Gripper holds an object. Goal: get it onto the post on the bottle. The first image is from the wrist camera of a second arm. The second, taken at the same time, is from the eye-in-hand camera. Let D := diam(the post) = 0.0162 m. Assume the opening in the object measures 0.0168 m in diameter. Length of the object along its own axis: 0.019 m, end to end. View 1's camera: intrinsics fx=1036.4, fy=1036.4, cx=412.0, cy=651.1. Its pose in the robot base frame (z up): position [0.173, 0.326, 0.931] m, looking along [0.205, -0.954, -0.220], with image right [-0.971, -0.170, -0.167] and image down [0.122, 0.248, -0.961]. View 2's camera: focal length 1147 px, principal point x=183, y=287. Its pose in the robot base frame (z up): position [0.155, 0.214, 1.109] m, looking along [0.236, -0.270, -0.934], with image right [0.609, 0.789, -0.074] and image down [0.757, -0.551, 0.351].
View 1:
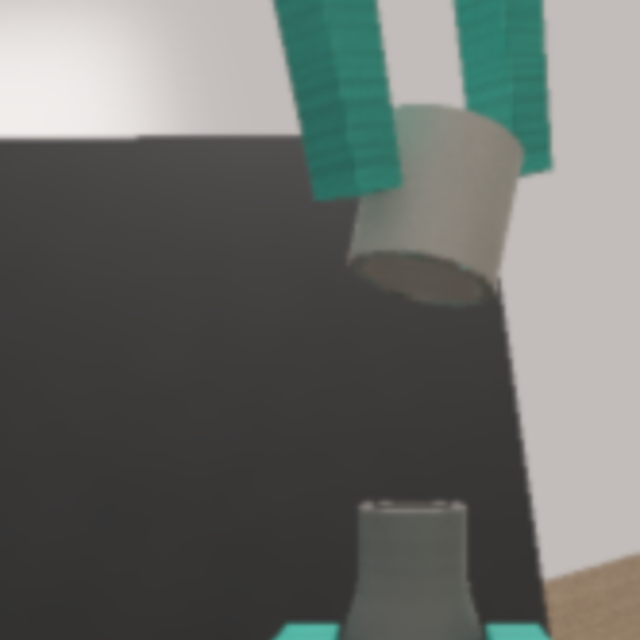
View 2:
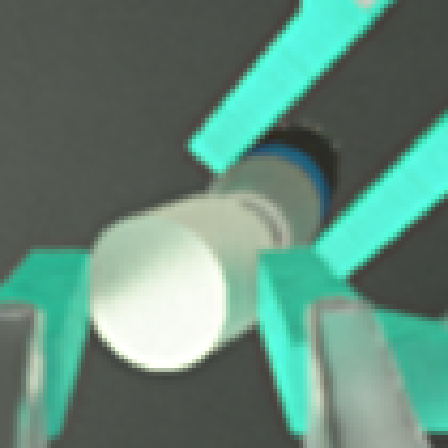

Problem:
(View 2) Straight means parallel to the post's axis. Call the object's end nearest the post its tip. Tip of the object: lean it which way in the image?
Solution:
Left
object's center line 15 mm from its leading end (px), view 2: x=167, y=286
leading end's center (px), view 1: x=421, y=280
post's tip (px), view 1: x=412, y=505
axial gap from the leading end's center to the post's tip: 31.6 mm
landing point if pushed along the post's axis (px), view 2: x=244, y=226
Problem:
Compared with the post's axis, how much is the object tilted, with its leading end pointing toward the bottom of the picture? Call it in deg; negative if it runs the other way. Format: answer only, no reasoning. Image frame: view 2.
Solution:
0.0
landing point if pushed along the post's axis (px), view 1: x=421, y=506
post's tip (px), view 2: x=243, y=238
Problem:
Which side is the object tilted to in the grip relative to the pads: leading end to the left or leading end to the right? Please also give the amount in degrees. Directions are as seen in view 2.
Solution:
right, 27.4°
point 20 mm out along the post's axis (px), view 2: x=225, y=262
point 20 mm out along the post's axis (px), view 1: x=412, y=366
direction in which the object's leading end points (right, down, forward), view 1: [-0.20, 0.98, 0.04]
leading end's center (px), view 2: x=214, y=265
